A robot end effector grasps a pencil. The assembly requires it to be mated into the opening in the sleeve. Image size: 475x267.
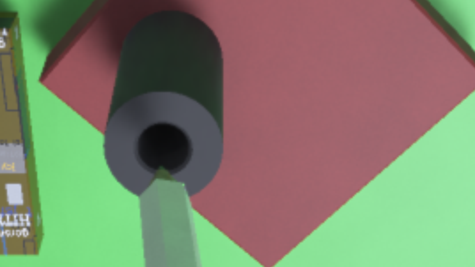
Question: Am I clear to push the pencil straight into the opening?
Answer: Not yet. Swing the pencil's tail end 6° left, pivoting on its leading end. Then guide it straight in.

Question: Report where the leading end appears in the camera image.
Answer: [160, 168]

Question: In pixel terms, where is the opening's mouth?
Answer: [163, 148]

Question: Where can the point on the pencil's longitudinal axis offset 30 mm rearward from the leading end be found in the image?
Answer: [170, 243]

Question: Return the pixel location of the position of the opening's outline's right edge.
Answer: [189, 151]

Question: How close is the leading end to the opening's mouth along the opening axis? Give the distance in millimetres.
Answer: 9.0 mm

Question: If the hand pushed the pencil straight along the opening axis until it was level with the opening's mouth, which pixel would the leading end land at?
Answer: [162, 148]
